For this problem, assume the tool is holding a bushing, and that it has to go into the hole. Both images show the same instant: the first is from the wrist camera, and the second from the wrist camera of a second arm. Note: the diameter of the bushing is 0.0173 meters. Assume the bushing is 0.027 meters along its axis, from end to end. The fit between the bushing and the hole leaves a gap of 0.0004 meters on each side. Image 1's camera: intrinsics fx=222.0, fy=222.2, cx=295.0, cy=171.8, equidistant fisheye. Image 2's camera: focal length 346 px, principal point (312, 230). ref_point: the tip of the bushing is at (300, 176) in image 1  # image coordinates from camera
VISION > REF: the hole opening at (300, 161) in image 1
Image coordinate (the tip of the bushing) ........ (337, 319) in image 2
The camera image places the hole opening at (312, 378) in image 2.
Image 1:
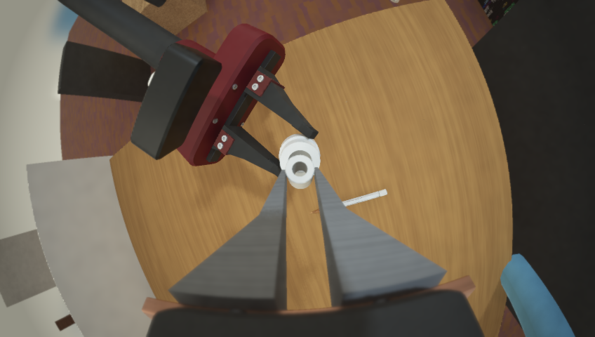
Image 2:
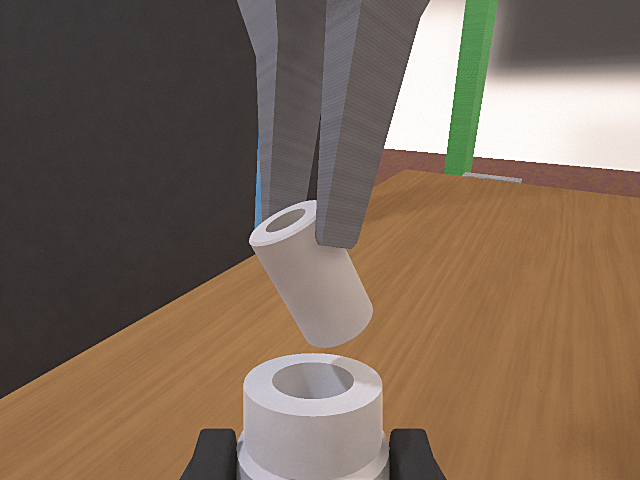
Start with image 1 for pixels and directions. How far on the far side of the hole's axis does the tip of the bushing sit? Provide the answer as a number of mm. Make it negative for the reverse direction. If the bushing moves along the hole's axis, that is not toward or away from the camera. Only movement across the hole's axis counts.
7.0

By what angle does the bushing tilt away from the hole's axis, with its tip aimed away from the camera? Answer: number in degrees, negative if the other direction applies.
33

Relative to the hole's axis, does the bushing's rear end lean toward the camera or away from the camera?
Toward
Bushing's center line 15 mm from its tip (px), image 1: (300, 172)
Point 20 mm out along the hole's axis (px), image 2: (312, 288)
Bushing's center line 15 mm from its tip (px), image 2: (310, 267)
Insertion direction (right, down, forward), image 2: [0.00, 1.00, 0.02]
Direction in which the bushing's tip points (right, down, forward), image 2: [0.42, 0.84, 0.35]
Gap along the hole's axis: 12.1 mm
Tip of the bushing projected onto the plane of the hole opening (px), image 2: (337, 370)
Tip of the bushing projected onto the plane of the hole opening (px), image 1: (300, 170)

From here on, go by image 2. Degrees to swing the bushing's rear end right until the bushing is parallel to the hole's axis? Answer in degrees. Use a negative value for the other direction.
24

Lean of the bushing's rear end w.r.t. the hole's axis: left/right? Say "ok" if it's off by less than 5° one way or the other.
Left
